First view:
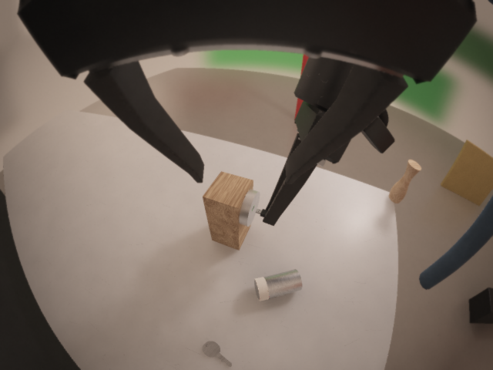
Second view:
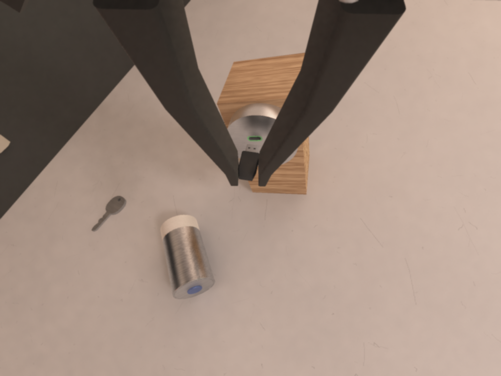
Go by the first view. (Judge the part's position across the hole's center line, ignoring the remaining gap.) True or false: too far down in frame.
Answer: True
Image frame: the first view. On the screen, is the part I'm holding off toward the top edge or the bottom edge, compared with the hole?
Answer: bottom
